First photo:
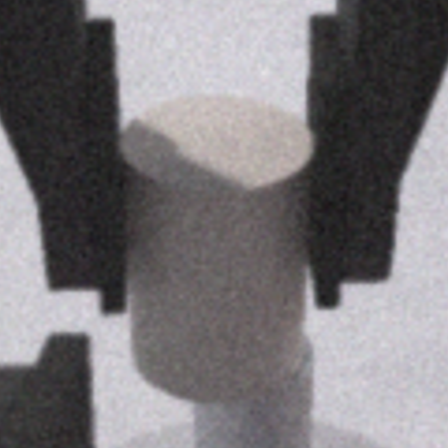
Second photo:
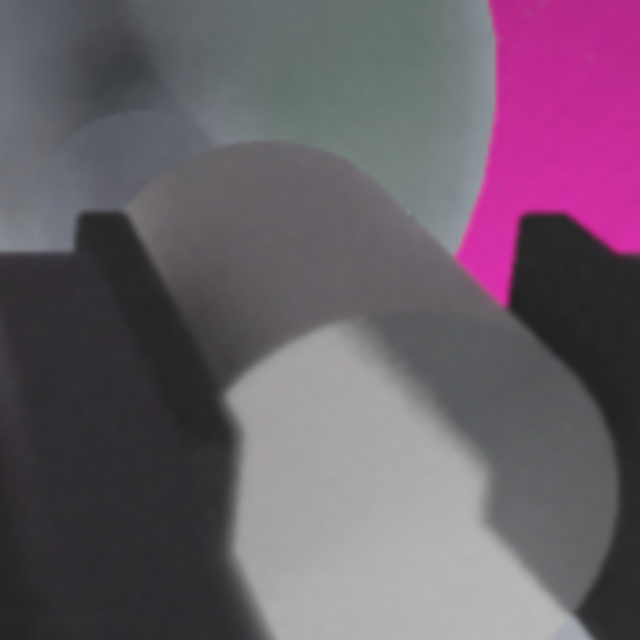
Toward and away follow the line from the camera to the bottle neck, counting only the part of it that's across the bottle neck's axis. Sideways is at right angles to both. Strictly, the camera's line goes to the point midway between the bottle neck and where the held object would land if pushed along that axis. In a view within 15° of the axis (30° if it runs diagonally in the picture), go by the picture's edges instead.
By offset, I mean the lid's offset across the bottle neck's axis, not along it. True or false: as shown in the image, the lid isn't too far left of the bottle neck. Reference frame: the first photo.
False
